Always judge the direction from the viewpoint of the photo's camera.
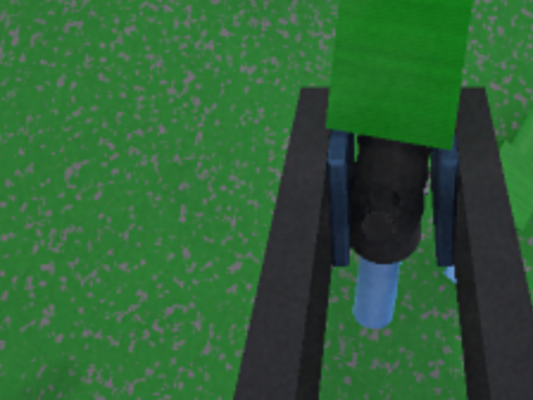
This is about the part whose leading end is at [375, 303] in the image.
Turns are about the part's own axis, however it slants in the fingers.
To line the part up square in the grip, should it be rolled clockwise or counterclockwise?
counterclockwise
